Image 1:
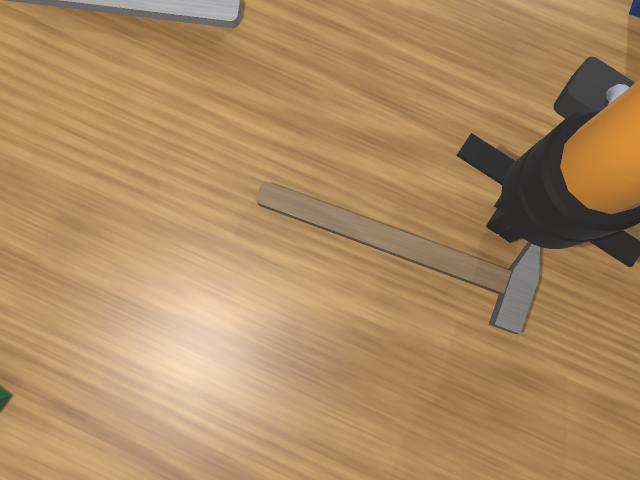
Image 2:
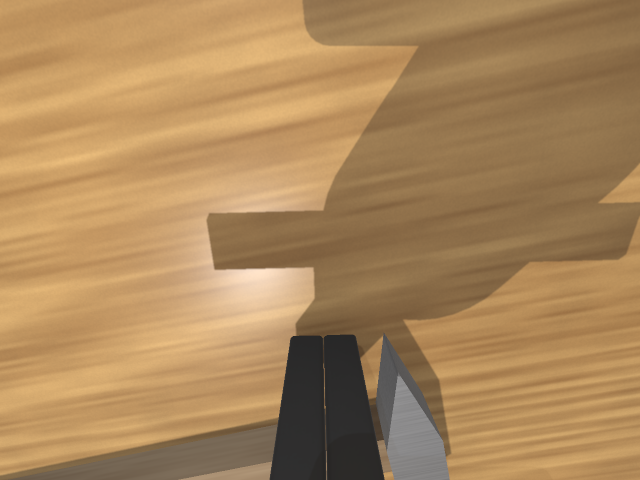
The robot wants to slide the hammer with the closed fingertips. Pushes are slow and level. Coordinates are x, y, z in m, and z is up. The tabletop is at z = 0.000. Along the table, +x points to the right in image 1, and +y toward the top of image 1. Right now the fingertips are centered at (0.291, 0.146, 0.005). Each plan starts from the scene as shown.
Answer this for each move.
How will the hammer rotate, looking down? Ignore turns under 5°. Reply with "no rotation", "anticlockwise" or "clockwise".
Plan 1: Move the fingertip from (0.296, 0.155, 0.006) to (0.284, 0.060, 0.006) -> clockwise
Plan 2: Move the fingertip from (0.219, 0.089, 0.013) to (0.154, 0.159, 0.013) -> clockwise
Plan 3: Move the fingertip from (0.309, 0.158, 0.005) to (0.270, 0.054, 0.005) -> clockwise
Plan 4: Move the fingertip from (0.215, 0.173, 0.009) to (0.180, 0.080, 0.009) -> anticlockwise
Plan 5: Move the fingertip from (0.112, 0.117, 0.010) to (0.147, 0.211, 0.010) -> clockwise
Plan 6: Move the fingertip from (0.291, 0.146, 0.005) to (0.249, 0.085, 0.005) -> anticlockwise
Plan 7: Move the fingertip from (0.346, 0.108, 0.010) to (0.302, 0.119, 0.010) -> anticlockwise
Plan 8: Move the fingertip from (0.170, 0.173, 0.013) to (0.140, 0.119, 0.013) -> anticlockwise
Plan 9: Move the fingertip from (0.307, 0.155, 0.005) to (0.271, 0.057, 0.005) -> clockwise
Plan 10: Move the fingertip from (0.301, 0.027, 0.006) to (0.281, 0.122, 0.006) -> anticlockwise
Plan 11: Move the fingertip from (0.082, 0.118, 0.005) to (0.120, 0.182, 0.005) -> clockwise
